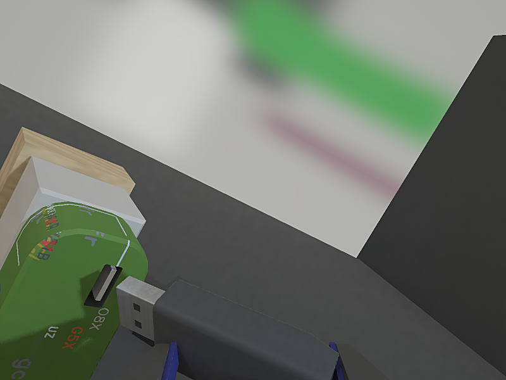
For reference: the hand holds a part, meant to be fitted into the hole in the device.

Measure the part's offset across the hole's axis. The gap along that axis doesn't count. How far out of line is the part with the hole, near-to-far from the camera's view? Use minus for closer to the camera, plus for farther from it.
-3 mm
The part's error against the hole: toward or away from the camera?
Toward
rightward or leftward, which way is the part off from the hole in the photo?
rightward
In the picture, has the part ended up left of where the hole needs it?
No
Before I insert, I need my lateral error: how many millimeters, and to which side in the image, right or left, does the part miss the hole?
3 mm, right
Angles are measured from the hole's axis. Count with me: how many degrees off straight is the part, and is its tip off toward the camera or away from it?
11 degrees, toward the camera.
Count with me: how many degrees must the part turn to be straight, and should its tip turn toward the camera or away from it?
11 degrees, away from the camera.
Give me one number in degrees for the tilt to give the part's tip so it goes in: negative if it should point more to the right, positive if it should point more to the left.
-33°
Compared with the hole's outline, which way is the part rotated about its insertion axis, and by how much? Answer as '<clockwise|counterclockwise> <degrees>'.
counterclockwise 34
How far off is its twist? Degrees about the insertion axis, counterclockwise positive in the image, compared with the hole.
+34
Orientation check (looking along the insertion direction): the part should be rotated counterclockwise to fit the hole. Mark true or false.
False
